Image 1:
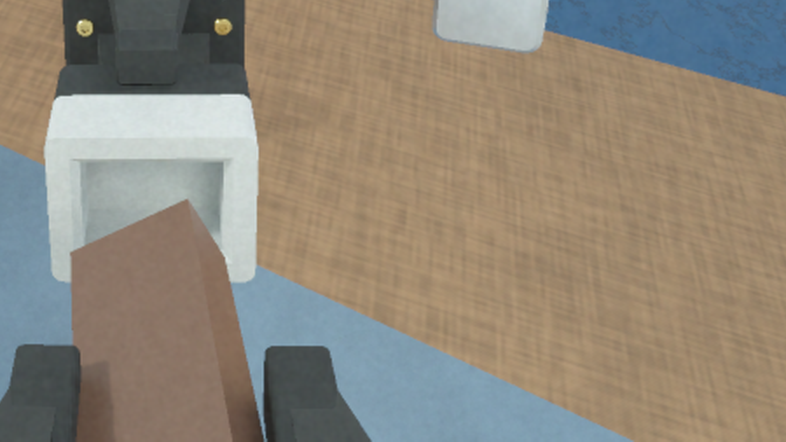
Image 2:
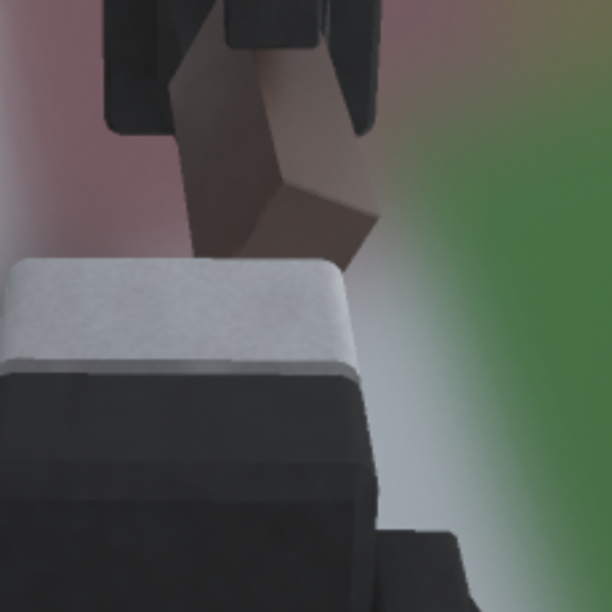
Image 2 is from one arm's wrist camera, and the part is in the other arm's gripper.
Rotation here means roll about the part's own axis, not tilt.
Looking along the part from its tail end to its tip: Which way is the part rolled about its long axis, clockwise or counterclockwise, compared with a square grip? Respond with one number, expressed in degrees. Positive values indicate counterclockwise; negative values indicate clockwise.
+26

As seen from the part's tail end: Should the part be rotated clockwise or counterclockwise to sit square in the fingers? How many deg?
clockwise, 26 degrees
